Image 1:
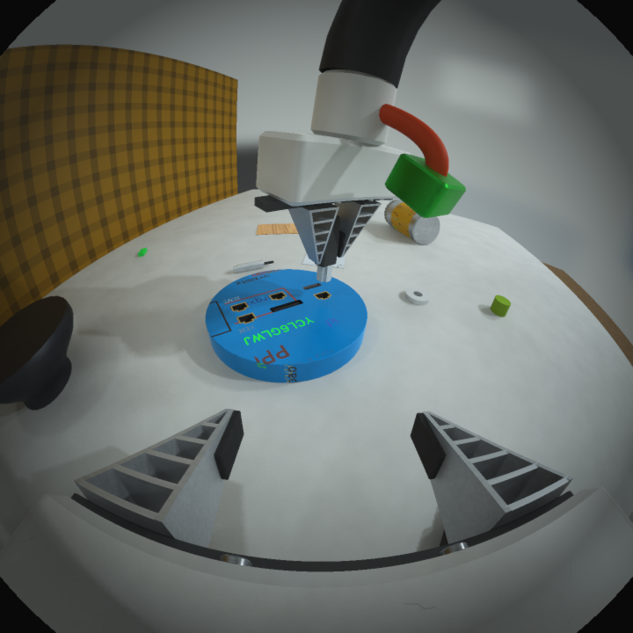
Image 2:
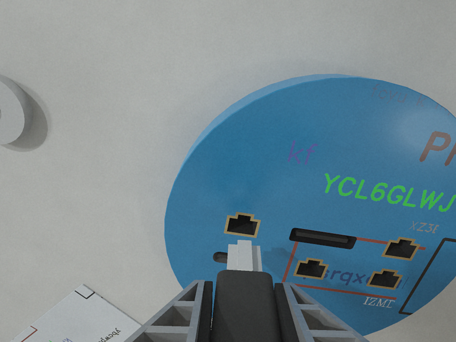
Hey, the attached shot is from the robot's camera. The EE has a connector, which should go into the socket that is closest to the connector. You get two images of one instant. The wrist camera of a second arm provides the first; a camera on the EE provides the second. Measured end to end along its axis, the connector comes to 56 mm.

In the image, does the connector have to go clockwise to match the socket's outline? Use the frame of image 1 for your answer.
Yes.
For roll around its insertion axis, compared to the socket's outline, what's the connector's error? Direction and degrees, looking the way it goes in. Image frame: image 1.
Counterclockwise 8°
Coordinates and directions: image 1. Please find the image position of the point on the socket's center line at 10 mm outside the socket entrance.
[323, 285]
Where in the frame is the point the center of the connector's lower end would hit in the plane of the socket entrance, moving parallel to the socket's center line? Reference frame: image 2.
[241, 226]
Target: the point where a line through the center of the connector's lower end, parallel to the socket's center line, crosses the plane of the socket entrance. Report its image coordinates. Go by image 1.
[322, 295]
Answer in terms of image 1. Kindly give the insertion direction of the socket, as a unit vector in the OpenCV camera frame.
[-0.05, 0.81, 0.59]
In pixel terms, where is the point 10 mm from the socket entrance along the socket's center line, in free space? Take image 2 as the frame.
[243, 241]
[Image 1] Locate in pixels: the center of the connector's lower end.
[323, 279]
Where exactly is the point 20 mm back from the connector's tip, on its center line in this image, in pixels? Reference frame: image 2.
[244, 295]
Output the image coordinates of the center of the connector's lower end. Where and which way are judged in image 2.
[243, 251]
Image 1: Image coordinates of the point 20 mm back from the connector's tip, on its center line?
[325, 258]
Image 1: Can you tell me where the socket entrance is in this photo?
[322, 295]
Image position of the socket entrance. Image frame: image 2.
[242, 226]
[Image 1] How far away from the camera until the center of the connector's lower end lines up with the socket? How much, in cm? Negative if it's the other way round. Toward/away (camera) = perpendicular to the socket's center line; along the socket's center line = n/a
0.00
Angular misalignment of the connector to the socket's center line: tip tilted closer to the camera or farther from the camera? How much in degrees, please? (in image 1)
2 degrees closer
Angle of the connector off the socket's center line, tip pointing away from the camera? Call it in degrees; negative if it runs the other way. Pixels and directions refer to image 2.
0
